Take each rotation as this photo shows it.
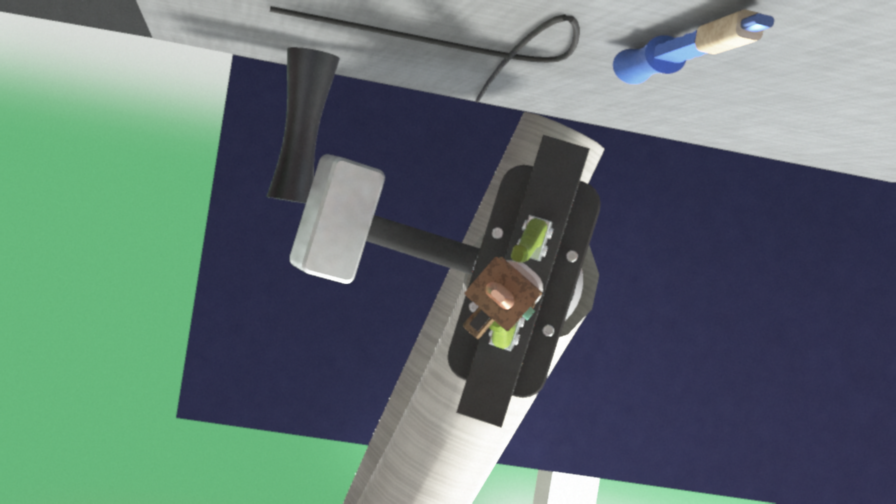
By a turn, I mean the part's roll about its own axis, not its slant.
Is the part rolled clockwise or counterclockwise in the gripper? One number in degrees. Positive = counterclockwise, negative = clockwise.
-23.7
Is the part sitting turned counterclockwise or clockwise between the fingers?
Clockwise
